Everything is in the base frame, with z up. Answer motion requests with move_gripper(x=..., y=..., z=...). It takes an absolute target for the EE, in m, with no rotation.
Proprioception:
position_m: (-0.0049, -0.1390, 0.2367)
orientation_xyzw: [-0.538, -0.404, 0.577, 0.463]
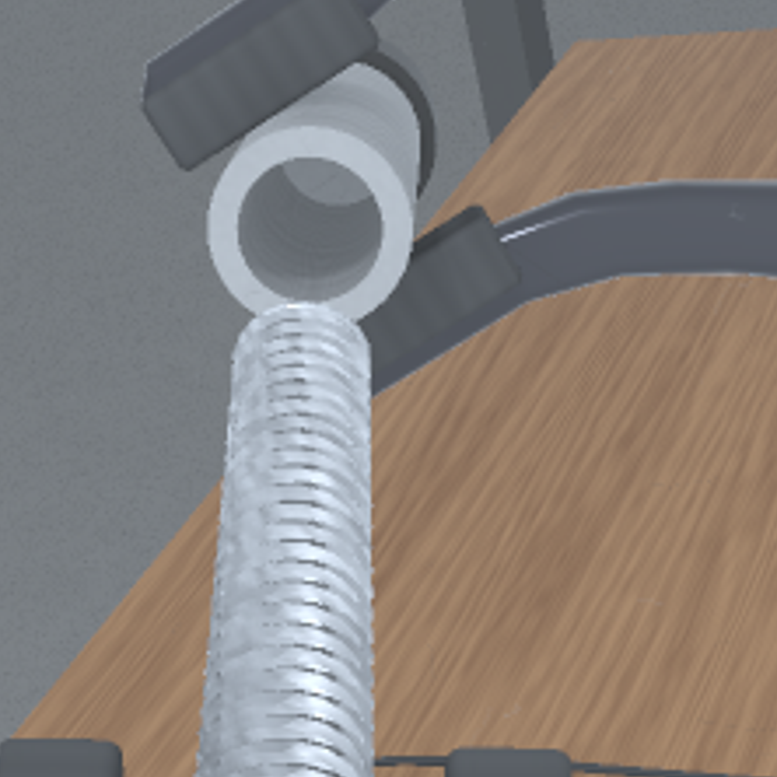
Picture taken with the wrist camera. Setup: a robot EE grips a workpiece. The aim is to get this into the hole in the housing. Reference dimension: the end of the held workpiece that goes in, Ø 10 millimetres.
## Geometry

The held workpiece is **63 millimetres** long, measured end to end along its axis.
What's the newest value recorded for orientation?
[-0.538, -0.404, 0.577, 0.463]
